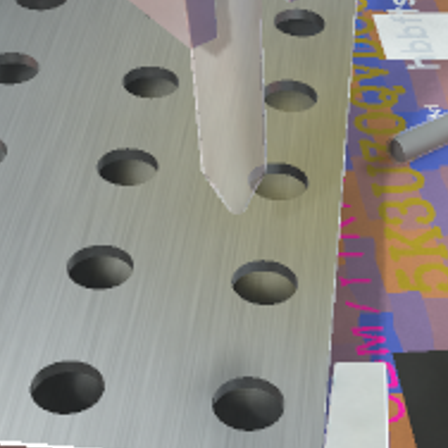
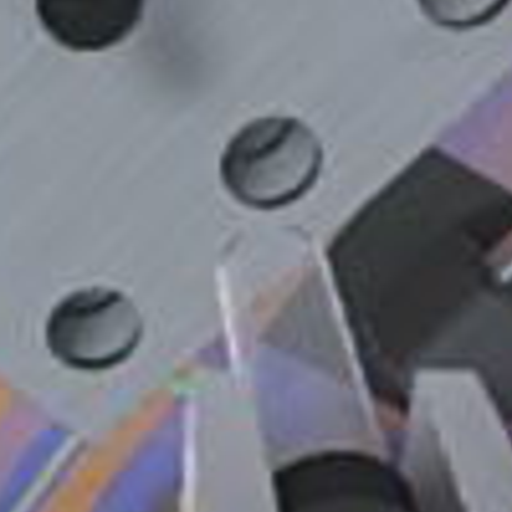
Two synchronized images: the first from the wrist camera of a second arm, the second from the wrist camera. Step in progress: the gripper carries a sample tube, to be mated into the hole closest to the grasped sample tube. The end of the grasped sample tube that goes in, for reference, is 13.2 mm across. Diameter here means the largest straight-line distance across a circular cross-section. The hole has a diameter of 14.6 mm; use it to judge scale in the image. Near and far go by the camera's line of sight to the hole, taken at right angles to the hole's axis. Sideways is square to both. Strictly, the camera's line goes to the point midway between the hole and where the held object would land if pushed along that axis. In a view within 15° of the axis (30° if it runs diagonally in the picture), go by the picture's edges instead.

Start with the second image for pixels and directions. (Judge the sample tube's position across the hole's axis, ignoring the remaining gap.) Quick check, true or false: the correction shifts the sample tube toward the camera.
False

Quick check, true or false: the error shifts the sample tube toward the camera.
True

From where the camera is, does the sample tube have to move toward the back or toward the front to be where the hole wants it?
back

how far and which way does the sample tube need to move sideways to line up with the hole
5 mm right

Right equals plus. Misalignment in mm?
-5 mm

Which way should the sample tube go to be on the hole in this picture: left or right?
right

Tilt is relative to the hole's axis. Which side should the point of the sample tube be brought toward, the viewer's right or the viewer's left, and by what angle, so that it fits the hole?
The viewer's left, 5°
